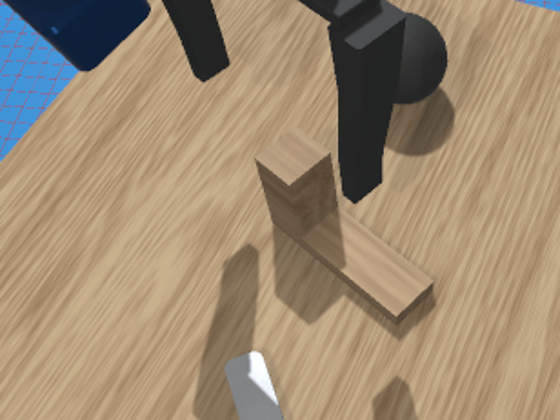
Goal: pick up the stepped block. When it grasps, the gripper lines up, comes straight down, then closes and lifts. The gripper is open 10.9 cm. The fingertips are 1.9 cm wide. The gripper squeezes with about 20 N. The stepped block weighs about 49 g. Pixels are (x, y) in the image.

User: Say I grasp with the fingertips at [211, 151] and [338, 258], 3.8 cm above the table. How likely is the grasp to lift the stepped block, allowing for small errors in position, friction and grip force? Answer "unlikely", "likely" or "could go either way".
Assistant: likely
